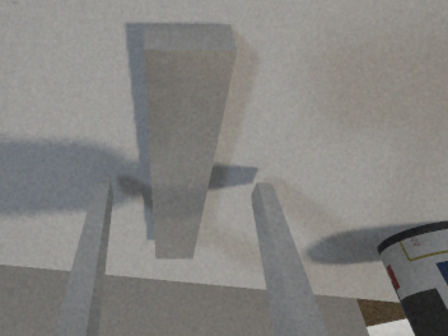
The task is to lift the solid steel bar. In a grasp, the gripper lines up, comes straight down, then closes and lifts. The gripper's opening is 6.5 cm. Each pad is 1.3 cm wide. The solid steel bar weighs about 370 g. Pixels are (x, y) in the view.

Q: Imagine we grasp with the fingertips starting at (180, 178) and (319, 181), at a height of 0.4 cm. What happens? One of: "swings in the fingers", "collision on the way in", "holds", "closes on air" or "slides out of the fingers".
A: collision on the way in
